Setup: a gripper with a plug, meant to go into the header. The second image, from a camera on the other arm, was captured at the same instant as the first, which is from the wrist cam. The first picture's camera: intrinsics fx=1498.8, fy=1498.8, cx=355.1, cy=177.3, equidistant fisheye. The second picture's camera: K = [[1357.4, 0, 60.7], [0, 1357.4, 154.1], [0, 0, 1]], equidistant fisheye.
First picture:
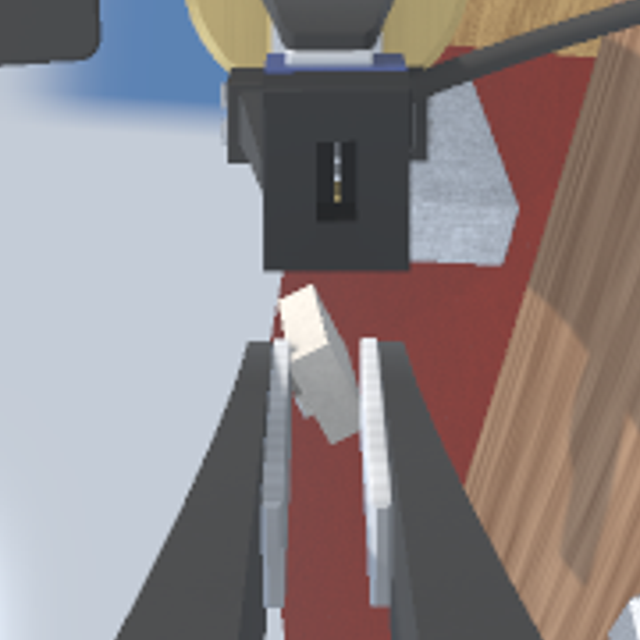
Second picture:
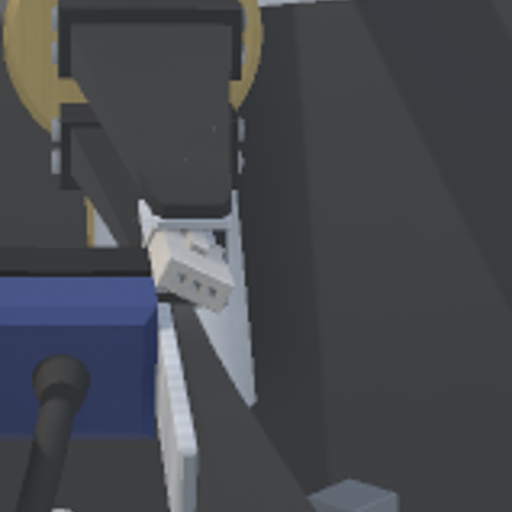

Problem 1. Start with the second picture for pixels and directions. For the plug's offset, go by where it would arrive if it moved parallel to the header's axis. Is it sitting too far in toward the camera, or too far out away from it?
Too far in toward the camera

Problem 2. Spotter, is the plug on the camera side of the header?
Yes

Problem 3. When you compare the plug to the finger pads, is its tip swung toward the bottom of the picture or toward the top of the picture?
Up

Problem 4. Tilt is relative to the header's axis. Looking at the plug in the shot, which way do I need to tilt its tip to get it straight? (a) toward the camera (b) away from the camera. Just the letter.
b

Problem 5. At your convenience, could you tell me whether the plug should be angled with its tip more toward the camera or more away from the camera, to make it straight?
Away

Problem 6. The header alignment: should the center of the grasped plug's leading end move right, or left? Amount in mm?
19.6 mm left

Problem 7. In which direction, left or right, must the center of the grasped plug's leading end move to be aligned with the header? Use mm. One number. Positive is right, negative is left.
-19.6

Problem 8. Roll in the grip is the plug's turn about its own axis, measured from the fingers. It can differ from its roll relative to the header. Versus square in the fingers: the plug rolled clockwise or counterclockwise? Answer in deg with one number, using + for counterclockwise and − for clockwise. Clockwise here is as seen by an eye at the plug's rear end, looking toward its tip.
26

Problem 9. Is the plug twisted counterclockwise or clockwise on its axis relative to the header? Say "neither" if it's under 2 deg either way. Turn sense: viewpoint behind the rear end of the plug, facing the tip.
Counterclockwise
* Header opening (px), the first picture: (336, 182)
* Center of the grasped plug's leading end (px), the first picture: (312, 324)
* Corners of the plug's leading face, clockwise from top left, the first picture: (277, 299), (311, 282), (346, 348), (312, 364)
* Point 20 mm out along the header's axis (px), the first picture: (338, 230)
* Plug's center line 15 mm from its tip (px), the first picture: (323, 369)
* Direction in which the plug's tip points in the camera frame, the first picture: [-0.12, -0.28, 0.95]
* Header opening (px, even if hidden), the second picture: (61, 308)
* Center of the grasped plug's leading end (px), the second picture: (195, 285)
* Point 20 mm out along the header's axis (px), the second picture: (61, 260)
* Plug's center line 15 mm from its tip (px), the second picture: (186, 258)
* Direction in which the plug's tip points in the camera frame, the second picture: [-0.01, 0.18, -0.98]
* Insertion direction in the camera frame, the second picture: [0.00, 0.28, -0.96]
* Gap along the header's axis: 0.6 mm
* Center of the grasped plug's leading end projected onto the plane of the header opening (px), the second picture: (195, 287)
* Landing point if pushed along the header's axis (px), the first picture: (312, 322)
